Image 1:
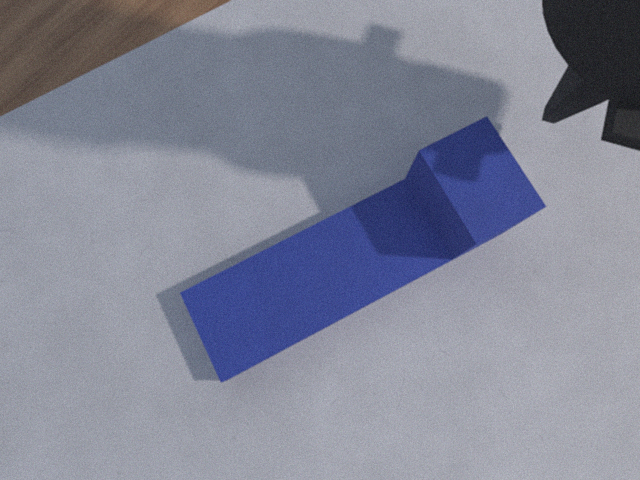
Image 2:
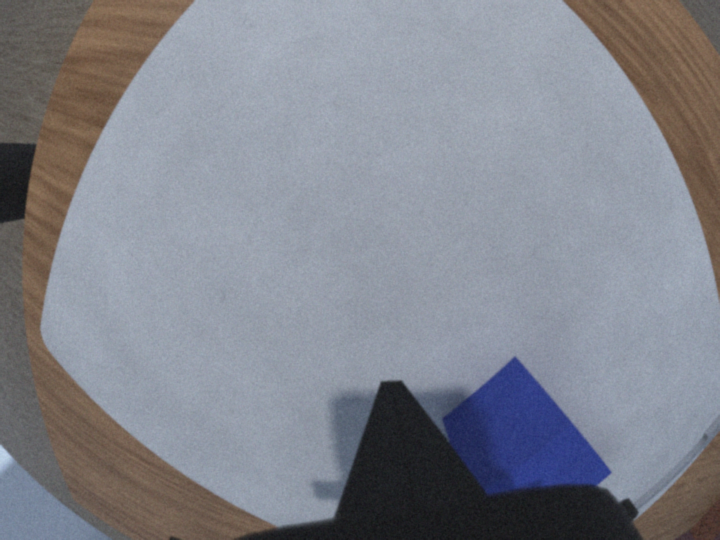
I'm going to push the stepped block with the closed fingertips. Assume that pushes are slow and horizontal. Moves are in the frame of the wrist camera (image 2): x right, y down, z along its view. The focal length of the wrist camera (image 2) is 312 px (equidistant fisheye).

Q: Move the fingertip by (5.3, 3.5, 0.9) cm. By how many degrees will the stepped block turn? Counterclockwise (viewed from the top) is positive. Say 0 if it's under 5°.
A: 0

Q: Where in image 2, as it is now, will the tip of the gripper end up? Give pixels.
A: (501, 439)

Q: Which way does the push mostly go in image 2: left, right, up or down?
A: right

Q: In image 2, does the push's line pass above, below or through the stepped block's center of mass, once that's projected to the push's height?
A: Through it
